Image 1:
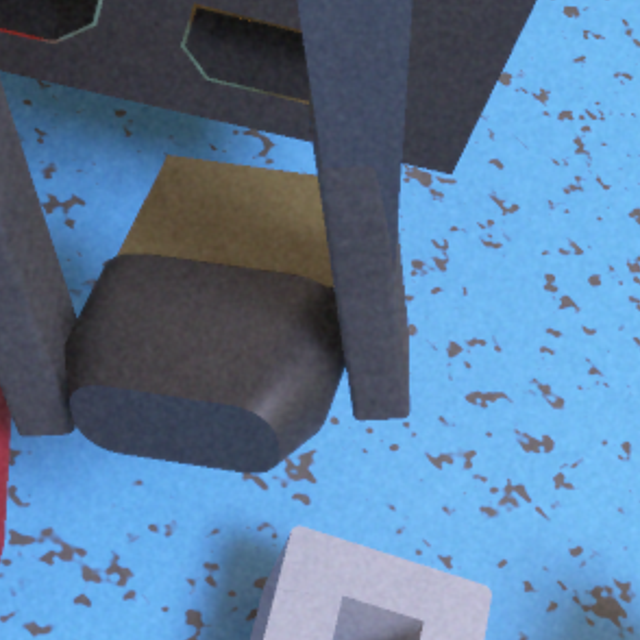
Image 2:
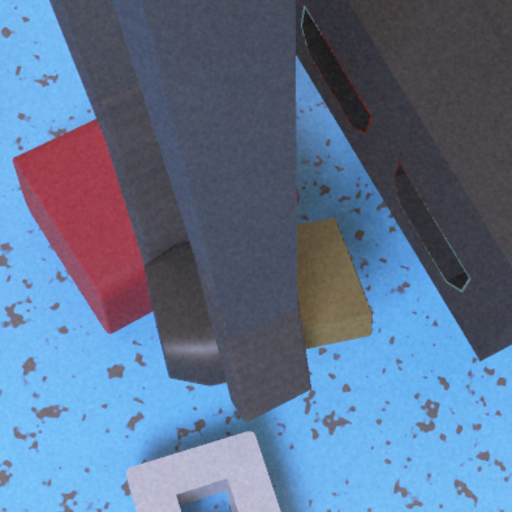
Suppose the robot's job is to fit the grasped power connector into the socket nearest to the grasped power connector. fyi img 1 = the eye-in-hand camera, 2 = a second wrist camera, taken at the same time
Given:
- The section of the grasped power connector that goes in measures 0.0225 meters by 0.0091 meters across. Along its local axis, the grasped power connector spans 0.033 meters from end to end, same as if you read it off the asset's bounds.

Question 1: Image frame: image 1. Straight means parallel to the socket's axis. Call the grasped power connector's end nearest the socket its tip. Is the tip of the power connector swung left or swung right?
It's swung right.
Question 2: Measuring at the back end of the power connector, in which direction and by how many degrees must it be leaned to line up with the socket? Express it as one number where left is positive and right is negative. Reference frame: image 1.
-15°
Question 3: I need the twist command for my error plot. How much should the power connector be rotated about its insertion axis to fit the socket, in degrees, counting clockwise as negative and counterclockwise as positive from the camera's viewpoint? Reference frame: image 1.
-22°
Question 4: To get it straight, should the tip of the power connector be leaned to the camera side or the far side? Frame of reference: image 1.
Lean it 3° to the camera side.
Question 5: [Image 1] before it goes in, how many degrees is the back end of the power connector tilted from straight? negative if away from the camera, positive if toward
+3°
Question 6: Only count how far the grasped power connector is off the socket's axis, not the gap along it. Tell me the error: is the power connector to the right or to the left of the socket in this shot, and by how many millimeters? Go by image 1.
To the left, 1.1 millimeters
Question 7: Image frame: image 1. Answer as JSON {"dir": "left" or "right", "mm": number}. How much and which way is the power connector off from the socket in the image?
{"dir": "left", "mm": 1.1}
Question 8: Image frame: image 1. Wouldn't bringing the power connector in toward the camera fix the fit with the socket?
Yes
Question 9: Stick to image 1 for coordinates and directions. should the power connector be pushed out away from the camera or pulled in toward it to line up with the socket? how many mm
pulled in toward the camera, 6.5 mm
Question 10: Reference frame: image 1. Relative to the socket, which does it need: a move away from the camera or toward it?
toward
